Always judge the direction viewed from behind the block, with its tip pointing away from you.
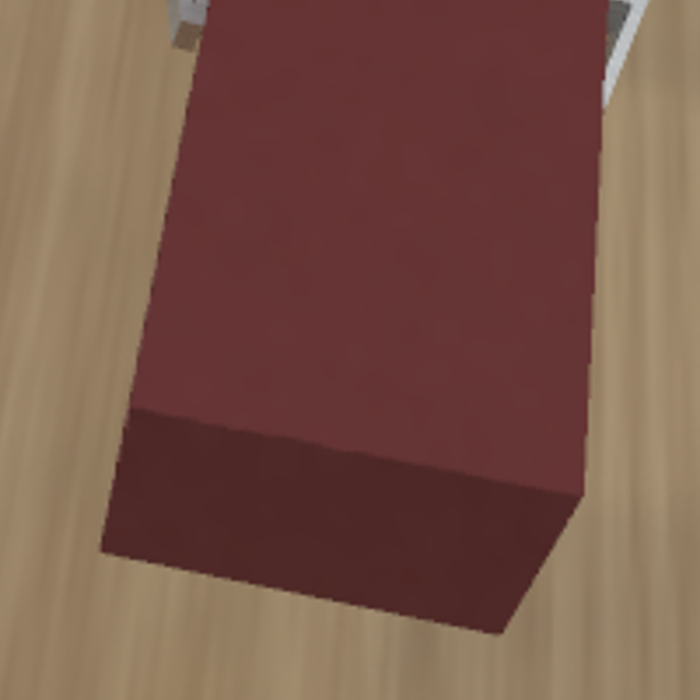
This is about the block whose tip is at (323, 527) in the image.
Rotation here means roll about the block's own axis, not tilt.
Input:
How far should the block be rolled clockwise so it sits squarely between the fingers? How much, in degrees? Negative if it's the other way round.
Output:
-7.3
